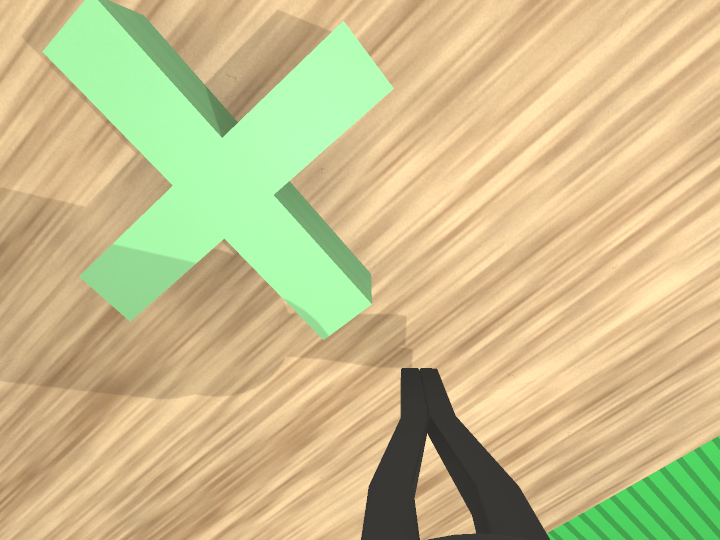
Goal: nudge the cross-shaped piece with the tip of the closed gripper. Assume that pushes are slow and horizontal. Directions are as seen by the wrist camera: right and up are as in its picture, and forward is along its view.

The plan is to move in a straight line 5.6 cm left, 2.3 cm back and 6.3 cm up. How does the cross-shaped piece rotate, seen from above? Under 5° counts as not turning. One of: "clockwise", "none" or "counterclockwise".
none
